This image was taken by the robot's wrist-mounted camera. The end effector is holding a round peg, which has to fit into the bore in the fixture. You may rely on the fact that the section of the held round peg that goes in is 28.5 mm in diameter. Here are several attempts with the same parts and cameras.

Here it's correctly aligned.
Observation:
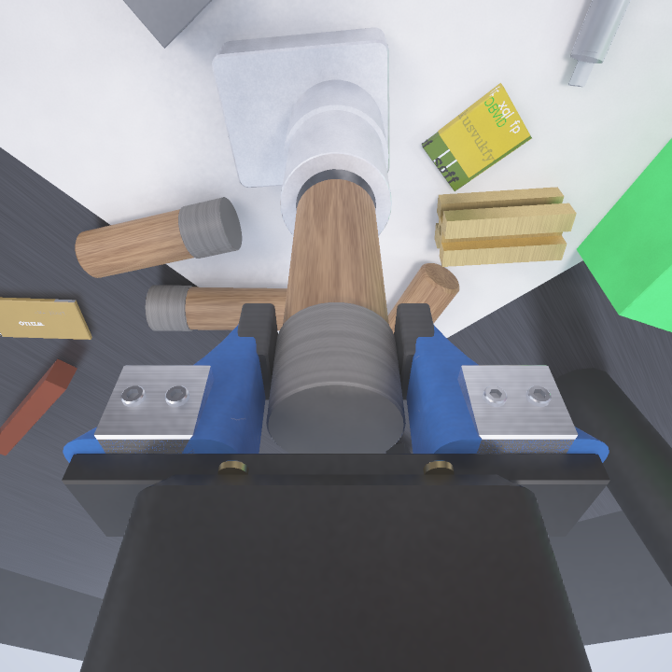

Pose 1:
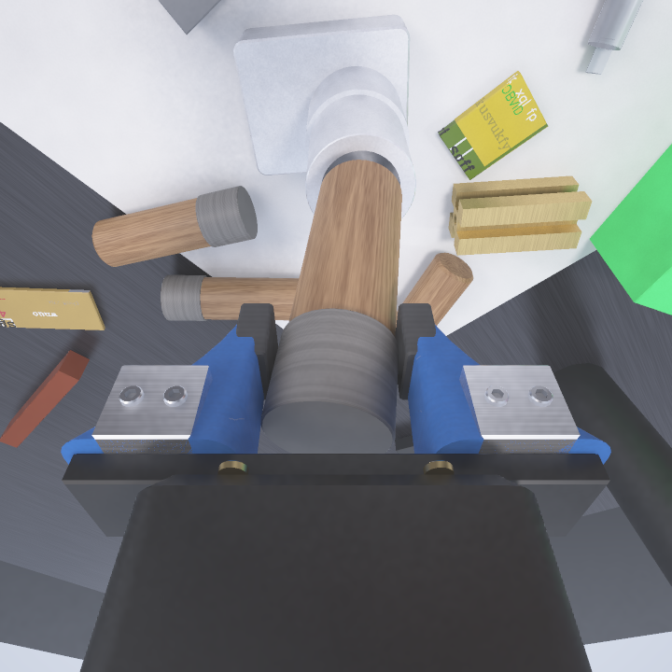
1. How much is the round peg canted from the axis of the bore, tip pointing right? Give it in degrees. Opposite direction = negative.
7
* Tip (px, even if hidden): (361, 194)
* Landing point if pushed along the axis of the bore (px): (359, 179)
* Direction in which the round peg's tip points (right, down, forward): [0.12, -0.78, 0.62]

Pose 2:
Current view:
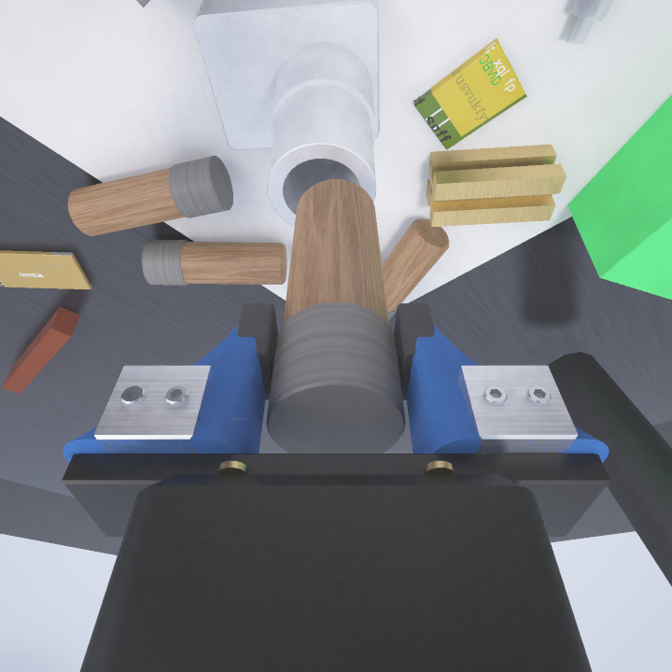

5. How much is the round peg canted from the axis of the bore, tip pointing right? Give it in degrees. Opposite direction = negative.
0
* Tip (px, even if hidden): (335, 213)
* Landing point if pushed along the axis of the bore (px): (336, 192)
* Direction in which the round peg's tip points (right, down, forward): [0.00, -0.70, 0.72]

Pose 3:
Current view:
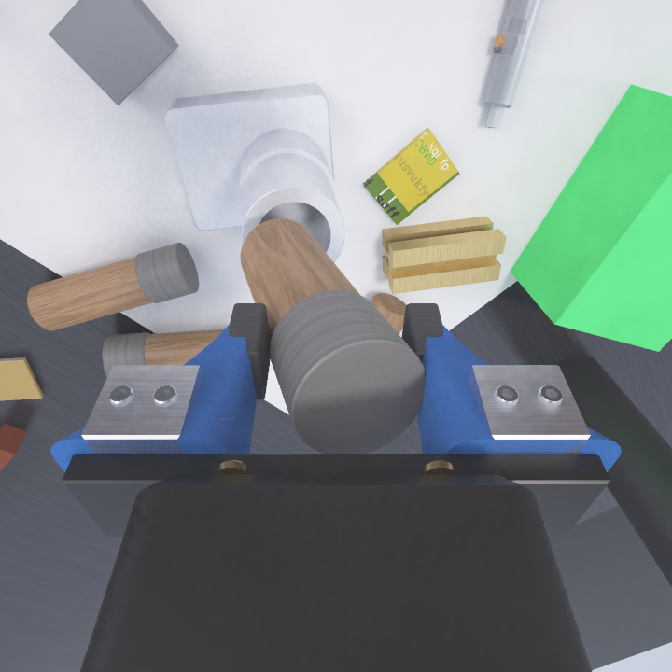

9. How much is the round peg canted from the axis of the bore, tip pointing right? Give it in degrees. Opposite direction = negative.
-10
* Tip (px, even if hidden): (278, 254)
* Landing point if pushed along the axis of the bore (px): (276, 239)
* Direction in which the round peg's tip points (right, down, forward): [-0.29, -0.48, 0.82]

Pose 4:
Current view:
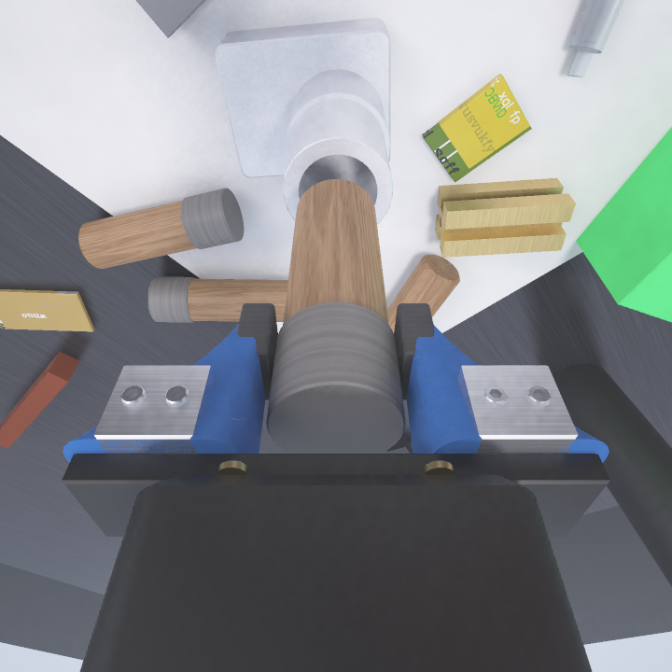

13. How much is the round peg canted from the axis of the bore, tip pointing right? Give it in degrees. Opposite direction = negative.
0
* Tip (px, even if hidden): (335, 213)
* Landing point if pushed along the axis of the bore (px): (335, 200)
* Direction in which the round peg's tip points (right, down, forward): [0.00, -0.70, 0.72]

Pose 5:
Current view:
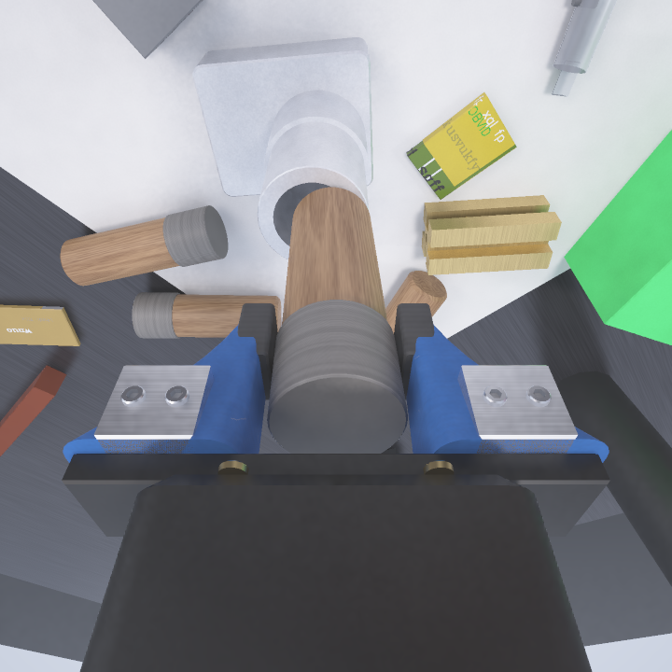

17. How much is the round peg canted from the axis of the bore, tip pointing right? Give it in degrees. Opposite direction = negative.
-1
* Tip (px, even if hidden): (331, 222)
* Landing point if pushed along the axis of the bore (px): (331, 221)
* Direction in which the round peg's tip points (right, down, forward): [-0.02, -0.66, 0.75]

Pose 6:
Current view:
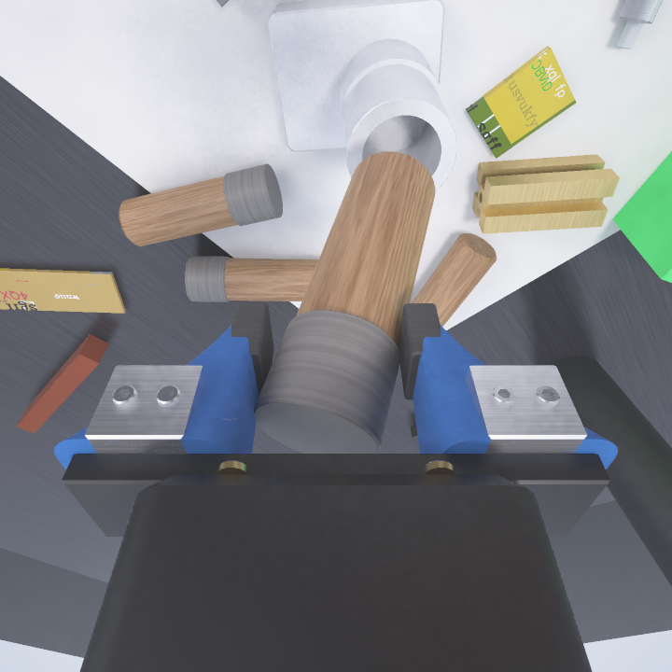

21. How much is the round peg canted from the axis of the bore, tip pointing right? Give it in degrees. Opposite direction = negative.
18
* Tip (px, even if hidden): (393, 186)
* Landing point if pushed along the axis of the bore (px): (388, 157)
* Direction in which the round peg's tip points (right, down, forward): [0.26, -0.80, 0.54]

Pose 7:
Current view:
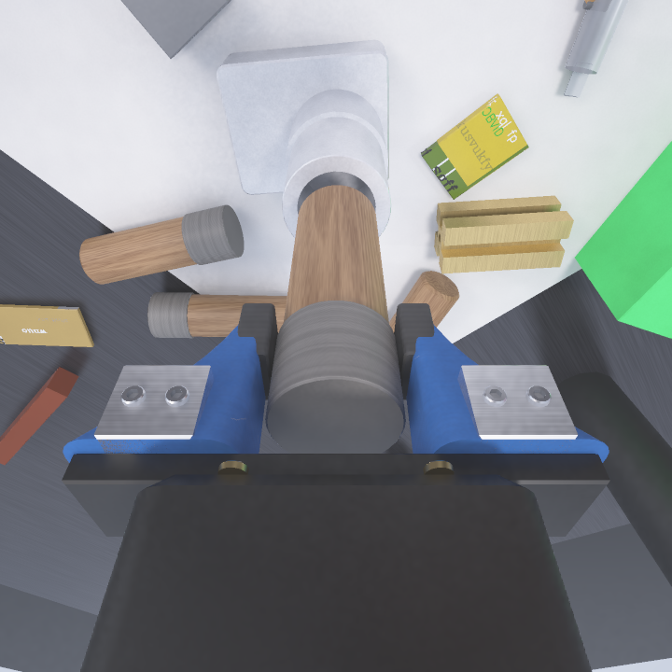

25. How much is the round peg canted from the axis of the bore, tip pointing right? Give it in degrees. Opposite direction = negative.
0
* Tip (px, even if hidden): (337, 220)
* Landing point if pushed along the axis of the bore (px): (337, 210)
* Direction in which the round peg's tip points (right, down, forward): [0.01, -0.67, 0.74]
